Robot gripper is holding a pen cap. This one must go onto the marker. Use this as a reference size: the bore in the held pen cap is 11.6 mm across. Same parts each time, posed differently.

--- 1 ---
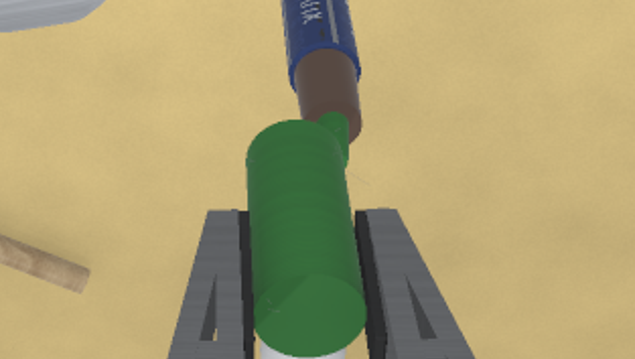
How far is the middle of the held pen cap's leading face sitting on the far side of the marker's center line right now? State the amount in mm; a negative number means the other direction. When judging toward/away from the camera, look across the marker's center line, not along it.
-3.7
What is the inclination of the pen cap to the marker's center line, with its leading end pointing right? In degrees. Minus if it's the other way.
0
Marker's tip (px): (338, 162)

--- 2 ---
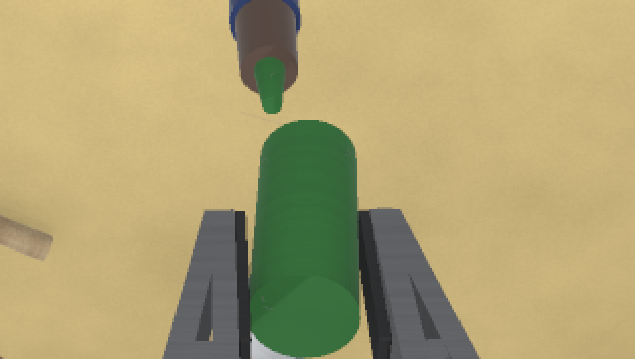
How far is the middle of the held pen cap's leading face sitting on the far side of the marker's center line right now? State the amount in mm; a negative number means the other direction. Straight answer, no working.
3.6
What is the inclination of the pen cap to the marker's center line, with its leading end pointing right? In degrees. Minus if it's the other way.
5
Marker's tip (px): (272, 105)

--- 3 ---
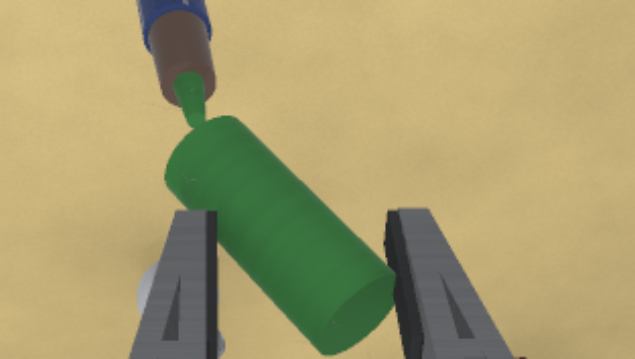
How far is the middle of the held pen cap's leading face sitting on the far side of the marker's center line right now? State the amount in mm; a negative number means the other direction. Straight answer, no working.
-6.9
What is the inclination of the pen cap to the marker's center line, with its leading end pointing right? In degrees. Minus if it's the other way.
-26
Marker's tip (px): (196, 120)

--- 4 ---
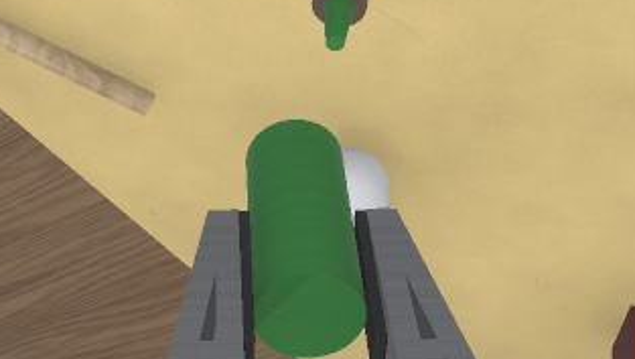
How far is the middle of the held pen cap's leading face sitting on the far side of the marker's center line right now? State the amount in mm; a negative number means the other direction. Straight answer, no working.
-0.2
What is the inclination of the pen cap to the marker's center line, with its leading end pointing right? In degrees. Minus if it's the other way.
-8
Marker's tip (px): (334, 43)

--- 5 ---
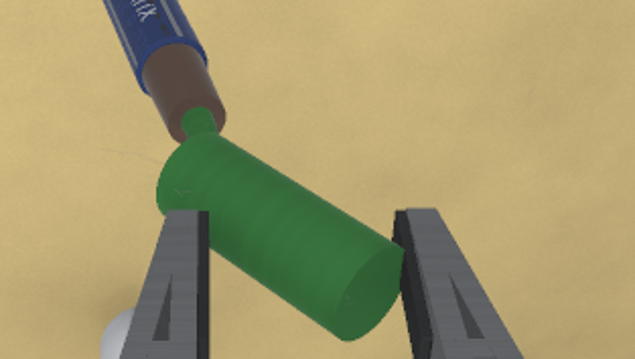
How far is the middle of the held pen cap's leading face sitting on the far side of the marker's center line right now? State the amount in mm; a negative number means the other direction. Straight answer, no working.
-1.5
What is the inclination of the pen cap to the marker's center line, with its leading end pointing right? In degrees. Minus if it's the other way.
-26
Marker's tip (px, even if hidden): (214, 158)

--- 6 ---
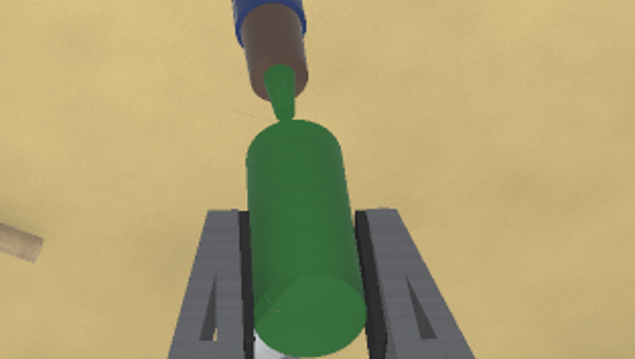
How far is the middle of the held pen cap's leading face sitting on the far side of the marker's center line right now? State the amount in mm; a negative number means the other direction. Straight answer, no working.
1.9
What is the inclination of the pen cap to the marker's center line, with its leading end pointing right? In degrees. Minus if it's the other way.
2
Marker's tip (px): (285, 113)

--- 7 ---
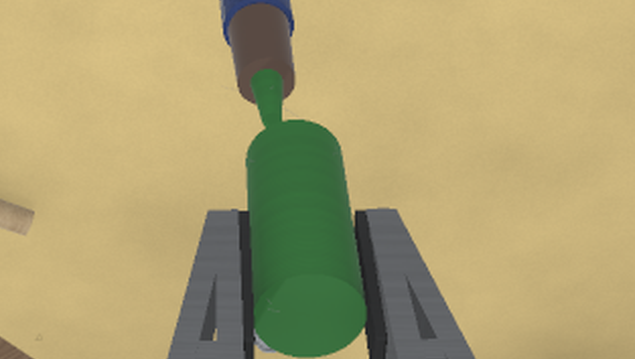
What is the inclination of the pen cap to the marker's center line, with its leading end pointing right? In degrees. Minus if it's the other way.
2
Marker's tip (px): (272, 121)
